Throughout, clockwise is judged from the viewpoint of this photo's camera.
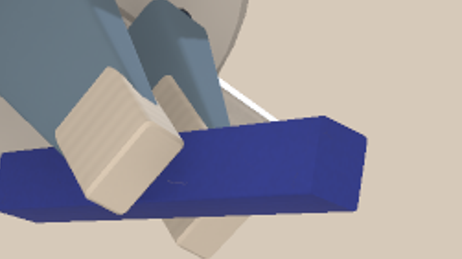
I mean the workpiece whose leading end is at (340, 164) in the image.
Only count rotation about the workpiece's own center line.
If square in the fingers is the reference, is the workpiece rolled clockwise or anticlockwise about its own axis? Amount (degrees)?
8 degrees anticlockwise
